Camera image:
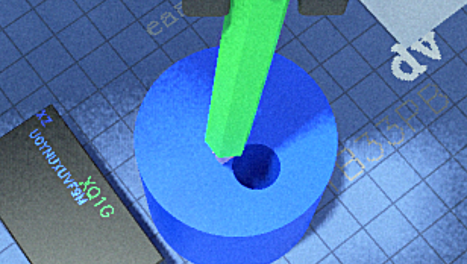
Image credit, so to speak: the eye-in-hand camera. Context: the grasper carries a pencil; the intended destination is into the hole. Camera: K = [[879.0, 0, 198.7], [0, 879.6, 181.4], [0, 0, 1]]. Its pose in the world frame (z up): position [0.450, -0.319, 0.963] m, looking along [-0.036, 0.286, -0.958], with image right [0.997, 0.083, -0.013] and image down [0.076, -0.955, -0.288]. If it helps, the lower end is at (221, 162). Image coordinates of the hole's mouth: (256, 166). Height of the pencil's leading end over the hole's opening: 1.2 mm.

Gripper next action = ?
Tilt the pencil's rear end 3.5° to the left, pivoting on its lower end. Shift the pencil 9 mm to the right. Then push it straight in.
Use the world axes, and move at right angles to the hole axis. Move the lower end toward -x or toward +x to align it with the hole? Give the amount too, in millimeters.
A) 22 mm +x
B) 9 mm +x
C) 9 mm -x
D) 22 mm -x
B
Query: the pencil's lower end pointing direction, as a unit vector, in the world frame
[-0.06, -0.01, -1.00]
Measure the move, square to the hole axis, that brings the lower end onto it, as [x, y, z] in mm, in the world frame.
[9.1, 0.0, 0.0]
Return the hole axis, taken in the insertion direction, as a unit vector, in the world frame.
[0.00, 0.00, -1.00]
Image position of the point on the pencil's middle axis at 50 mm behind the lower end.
(239, 84)
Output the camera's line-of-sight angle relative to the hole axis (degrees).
18.0°
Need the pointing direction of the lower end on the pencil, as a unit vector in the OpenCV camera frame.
[-0.05, 0.30, 0.95]
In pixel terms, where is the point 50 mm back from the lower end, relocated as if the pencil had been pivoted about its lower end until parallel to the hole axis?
(224, 86)
